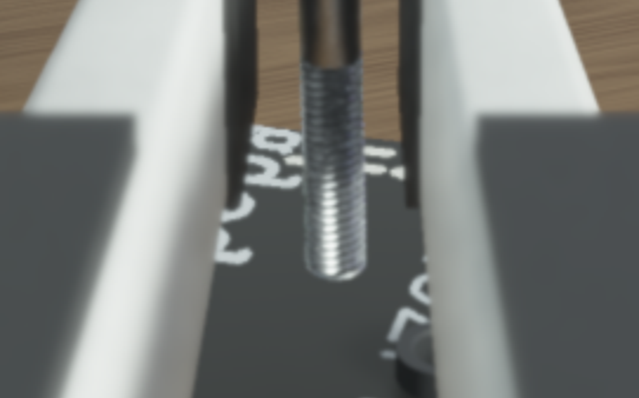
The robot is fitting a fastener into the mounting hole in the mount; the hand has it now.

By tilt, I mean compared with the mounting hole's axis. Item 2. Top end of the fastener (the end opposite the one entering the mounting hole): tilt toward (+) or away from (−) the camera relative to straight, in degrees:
6.6°

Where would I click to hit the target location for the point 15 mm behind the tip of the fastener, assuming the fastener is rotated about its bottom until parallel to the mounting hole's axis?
(335, 123)

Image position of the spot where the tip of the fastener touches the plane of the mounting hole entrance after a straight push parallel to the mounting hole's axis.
(336, 337)

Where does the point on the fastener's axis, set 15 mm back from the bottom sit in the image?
(332, 131)

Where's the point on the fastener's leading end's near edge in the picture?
(334, 281)

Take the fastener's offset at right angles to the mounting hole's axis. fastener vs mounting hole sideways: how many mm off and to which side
11.0 mm, left

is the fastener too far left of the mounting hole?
yes

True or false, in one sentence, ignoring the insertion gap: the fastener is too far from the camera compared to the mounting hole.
True, it is too far from the camera.

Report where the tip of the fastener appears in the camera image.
(335, 264)

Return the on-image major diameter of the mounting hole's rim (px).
67

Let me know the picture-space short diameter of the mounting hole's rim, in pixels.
36
